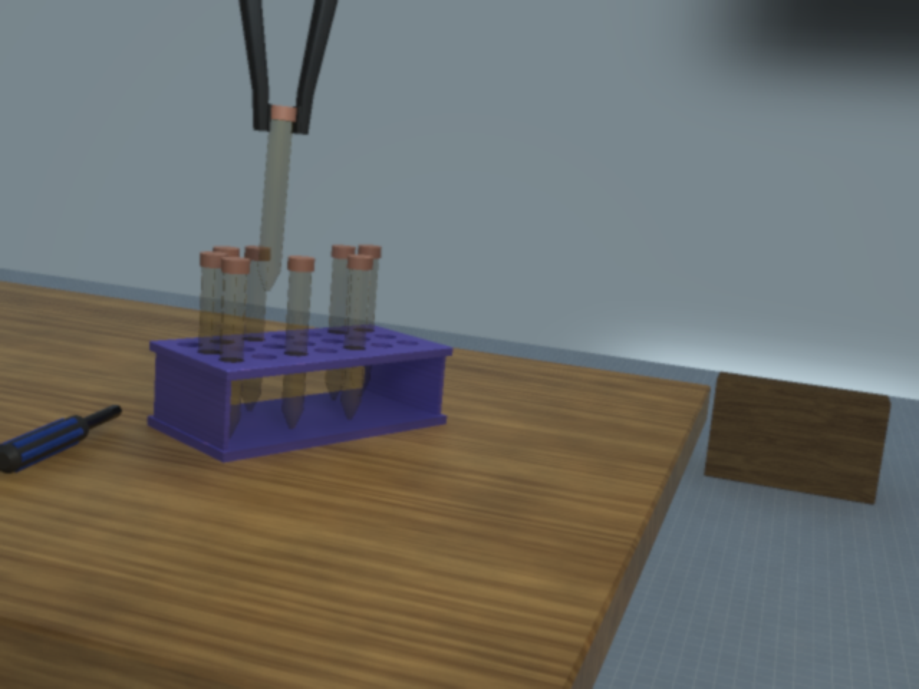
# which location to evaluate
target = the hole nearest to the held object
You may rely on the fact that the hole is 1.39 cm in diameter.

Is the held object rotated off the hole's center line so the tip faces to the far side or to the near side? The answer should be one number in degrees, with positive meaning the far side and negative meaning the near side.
-1.2

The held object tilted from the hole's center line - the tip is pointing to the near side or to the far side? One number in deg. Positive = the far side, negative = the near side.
-1.2

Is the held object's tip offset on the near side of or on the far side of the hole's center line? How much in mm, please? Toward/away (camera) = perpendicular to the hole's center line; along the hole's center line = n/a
Can't tell exactly from this view: somewhere between 3.0 mm to the near side and 13.0 mm to the far side. A closer look or another angle would help.

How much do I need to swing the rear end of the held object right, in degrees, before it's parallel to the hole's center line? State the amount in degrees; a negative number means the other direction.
-1.6

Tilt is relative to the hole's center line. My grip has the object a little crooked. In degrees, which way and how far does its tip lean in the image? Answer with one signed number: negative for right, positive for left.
1.6°
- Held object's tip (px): (267, 290)
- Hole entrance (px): (264, 356)
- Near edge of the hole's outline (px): (264, 359)
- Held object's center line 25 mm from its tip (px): (271, 243)
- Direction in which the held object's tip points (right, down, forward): [-0.11, 0.98, 0.16]
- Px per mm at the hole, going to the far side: 0.4

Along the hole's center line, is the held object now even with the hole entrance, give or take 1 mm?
No
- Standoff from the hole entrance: 36.5 mm
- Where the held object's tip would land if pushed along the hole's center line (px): (264, 356)
